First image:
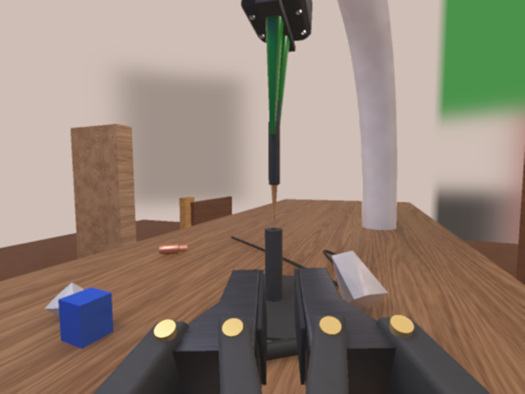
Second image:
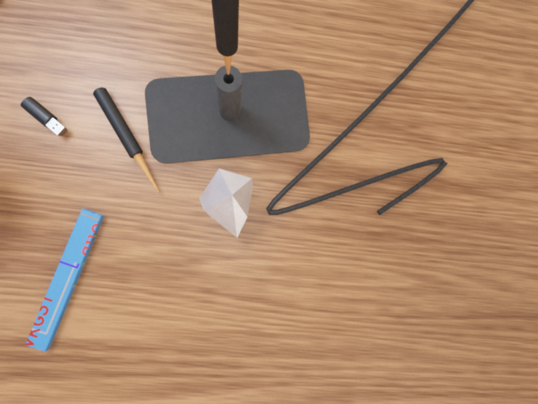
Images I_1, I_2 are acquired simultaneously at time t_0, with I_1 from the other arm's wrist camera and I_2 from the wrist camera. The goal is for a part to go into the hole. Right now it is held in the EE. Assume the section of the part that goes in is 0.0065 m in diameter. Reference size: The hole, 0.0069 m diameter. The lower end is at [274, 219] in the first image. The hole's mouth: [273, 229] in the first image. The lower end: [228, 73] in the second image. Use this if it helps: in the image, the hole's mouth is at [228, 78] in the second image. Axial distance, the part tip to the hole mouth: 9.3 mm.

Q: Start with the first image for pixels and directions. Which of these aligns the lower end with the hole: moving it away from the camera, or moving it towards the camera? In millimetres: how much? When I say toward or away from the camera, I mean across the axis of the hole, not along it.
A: 0 mm
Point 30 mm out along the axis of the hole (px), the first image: [273, 198]
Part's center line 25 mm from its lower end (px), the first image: [274, 194]
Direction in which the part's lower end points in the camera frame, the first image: [0.01, 1.00, 0.08]
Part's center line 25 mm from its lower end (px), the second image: [227, 54]
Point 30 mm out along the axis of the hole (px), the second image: [227, 57]
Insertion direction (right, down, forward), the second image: [-0.10, 0.04, 0.99]
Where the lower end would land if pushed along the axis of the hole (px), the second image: [228, 79]
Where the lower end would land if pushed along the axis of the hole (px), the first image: [274, 229]
